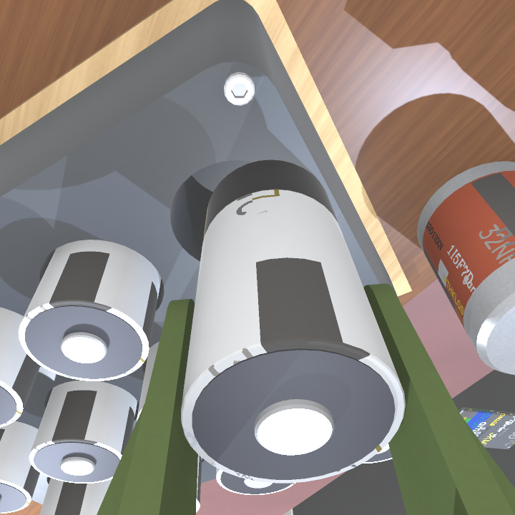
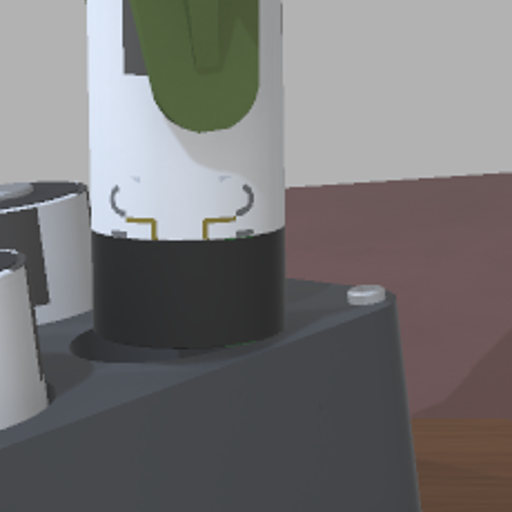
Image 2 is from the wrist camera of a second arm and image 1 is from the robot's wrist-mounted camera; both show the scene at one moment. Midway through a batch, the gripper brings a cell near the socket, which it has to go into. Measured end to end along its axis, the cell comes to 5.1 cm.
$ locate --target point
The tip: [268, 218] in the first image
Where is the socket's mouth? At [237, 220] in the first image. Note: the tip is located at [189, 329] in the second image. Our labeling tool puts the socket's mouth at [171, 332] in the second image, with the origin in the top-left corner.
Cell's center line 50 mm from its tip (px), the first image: [293, 423]
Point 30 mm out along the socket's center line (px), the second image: [143, 118]
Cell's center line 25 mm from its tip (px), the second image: [186, 143]
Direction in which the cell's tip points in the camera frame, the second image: [0.02, 1.00, 0.05]
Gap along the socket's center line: 2 mm
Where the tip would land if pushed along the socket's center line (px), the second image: [191, 341]
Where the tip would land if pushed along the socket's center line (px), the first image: [268, 213]

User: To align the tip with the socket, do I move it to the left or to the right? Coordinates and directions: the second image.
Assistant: Left

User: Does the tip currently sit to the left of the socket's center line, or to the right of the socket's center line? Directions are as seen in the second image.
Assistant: Right

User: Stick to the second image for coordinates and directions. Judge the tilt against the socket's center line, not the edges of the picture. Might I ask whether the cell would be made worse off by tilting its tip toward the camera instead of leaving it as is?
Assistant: Yes

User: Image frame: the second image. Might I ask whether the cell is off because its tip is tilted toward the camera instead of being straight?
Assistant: Yes

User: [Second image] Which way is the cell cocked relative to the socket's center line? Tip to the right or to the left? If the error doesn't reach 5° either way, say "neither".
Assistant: Left

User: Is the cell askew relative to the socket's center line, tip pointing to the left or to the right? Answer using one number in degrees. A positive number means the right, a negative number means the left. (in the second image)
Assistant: -6

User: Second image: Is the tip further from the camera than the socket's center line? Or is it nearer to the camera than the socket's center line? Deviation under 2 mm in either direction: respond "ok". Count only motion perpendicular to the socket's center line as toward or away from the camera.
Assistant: Nearer
